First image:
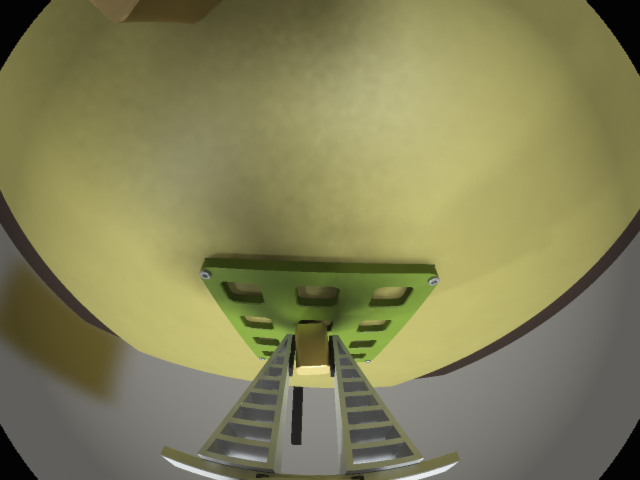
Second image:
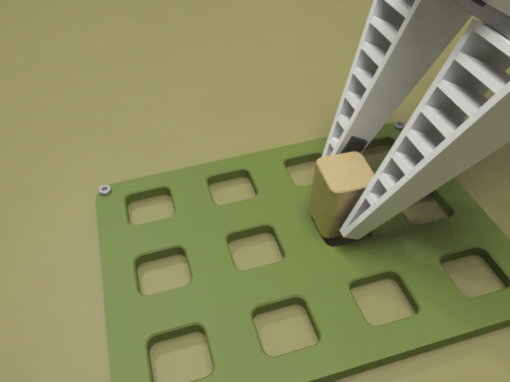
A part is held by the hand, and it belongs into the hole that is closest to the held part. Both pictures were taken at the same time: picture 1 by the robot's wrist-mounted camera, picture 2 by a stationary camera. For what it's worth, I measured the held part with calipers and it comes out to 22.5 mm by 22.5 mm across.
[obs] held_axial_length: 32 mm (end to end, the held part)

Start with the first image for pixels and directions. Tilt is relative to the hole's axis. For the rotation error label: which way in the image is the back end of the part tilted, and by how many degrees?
Right, 4.8°
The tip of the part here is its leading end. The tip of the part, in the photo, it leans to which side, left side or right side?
left
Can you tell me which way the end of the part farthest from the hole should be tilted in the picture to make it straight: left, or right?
Left
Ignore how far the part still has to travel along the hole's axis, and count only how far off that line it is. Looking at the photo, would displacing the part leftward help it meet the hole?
No
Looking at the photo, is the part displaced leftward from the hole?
Yes
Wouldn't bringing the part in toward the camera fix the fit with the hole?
Yes
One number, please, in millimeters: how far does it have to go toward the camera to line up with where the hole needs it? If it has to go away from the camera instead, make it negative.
+1.7 mm
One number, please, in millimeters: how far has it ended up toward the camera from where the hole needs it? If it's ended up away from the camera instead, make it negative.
-1.7 mm
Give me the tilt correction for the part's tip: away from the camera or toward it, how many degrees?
Toward the camera, 2.9°
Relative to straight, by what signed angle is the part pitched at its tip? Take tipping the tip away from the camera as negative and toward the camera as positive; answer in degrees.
-2.9°
